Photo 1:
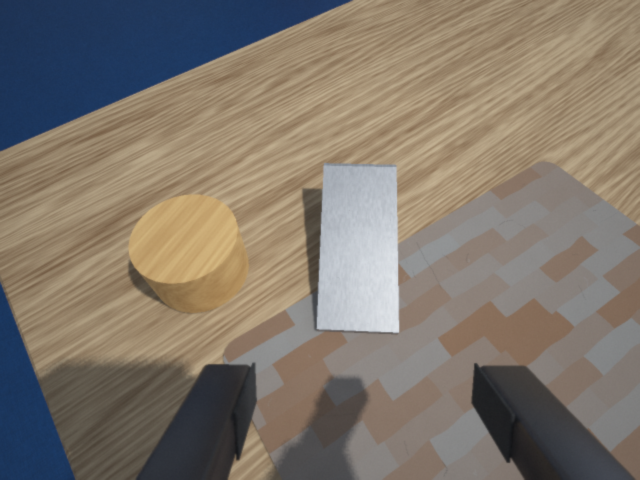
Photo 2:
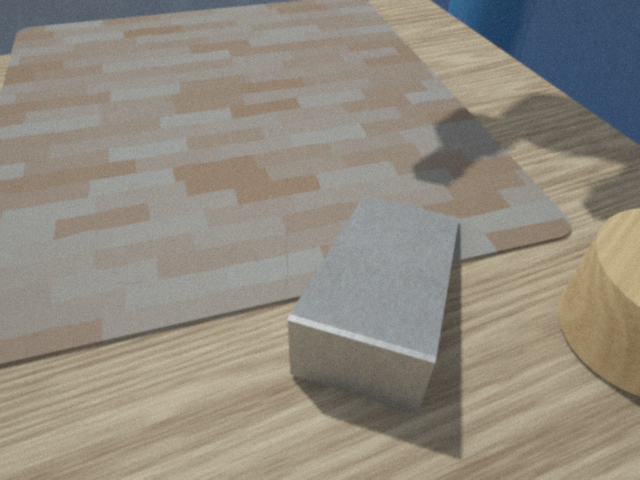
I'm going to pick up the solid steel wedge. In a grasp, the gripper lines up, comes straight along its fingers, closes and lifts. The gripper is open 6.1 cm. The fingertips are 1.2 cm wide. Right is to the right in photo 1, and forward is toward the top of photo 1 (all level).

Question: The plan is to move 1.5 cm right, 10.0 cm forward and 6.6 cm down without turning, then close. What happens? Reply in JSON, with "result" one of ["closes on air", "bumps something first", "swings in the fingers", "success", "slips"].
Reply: {"result": "success"}

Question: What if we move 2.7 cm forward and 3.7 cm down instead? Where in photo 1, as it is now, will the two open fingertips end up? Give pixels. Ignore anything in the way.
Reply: (276, 335) and (429, 336)

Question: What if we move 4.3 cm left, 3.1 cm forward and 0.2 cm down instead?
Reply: (136, 289) and (319, 289)

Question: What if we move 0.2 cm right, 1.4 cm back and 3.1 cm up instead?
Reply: (233, 416) and (543, 418)

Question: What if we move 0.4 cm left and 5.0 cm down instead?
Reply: (265, 414) and (423, 415)

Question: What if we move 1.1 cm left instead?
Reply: (218, 382) and (434, 383)

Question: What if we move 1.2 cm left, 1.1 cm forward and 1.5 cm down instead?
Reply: (230, 361) and (414, 361)

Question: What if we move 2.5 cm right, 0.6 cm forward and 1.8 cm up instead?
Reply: (347, 338) and (590, 338)
